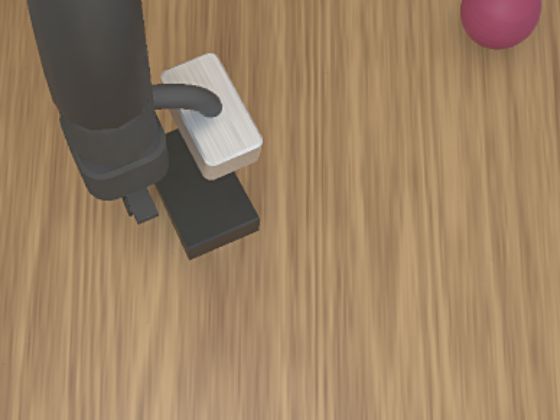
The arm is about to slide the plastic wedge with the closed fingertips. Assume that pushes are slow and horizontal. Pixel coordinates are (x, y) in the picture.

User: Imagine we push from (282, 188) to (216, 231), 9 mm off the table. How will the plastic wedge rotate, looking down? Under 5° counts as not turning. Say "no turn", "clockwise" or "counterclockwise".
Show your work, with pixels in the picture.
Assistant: In the picture, it goes mostly left.
The center of mass is at (204, 199).
The push's line passes below the center of mass.
Pushing left, below the center of mass, turns it clockwise.
Answer: clockwise
